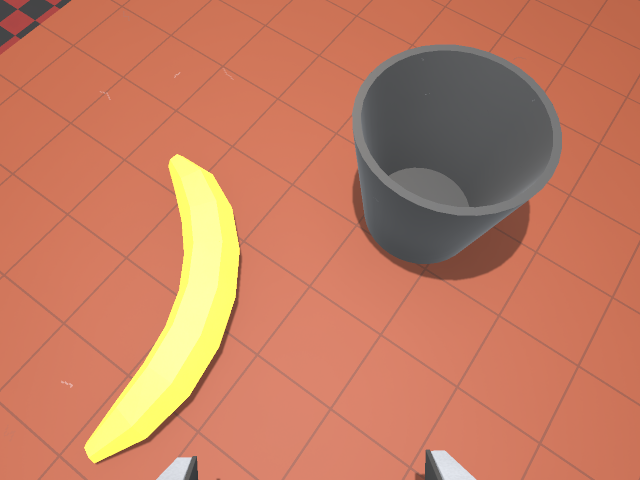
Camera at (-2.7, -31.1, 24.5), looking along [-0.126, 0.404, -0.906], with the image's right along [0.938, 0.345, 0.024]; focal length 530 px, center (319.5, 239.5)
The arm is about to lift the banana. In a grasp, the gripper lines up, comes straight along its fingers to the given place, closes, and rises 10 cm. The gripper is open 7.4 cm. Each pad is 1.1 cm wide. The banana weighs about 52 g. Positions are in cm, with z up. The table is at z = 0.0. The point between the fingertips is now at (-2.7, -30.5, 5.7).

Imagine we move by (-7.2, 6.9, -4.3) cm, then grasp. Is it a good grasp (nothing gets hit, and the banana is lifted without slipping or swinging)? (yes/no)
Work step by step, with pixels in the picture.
Open fingertips: (138, 264) and (297, 262)
Their height above the table: 1.3 cm
Way in: clear.
The fingers overlap it by 1.6 cm from their tips.
Width at the pads: 2.6 cm
Once gripped, the pads press on it about 5° from head-on.
Weight: about 52 g
Center of mass: (189, 291)
The pads can hold that.
Answer: yes

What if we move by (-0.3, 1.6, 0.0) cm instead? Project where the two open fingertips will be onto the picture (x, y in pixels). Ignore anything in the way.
(210, 417) and (428, 412)

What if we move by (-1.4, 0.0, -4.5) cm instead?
(186, 460) and (368, 455)

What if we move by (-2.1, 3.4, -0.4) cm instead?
(189, 353) and (393, 349)

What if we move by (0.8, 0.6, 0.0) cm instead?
(229, 461) and (453, 455)

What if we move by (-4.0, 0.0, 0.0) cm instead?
(88, 425) and (310, 420)

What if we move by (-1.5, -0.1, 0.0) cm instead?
(153, 457) and (379, 451)

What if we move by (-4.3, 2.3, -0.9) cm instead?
(121, 364) and (323, 359)

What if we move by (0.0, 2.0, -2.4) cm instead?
(232, 420) and (425, 415)
